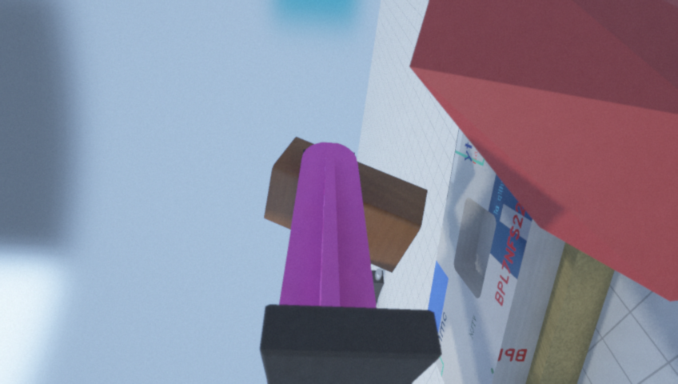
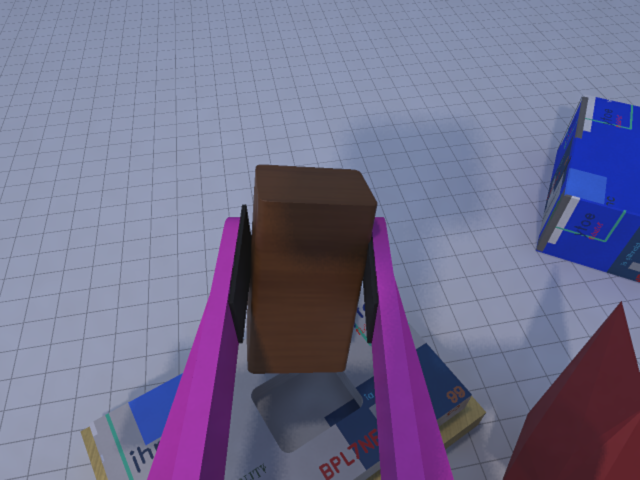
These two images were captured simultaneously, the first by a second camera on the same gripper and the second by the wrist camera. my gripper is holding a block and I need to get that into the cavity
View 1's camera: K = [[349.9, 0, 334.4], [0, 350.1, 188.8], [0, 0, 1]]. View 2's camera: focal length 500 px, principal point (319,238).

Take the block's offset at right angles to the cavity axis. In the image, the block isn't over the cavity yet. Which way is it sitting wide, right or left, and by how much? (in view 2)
Left, 3.0 mm
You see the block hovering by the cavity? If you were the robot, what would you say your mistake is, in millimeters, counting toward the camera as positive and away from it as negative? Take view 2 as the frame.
-7.4 mm
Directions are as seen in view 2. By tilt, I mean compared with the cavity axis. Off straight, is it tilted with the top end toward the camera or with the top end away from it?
Top away
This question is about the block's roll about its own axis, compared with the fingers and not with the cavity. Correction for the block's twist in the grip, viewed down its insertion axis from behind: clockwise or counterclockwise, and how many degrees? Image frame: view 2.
Clockwise 8°
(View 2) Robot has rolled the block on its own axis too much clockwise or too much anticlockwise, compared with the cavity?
clockwise
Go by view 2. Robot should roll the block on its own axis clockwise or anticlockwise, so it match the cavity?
anticlockwise
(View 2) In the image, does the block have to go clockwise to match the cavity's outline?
No.
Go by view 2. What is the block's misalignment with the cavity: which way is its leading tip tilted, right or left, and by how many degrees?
Left, 8 degrees
